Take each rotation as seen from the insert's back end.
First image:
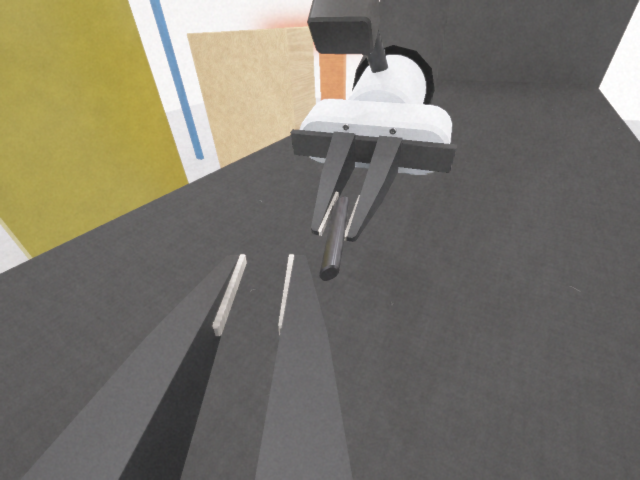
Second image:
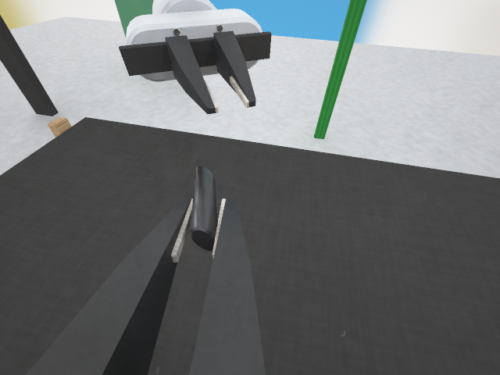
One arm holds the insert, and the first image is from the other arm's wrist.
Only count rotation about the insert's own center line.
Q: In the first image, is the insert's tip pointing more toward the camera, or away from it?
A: Toward

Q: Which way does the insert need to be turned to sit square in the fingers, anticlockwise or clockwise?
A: Clockwise
